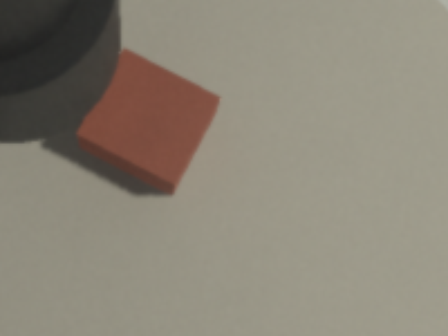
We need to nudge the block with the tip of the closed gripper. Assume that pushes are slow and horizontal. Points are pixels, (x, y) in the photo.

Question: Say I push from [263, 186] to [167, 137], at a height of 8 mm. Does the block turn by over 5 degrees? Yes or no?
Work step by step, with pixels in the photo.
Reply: In the photo, it goes mostly left.
The center of mass is at [148, 123].
The push's line passes through the center of mass.
Pushing left, through the center of mass, slides it with almost no turn.
Answer: No
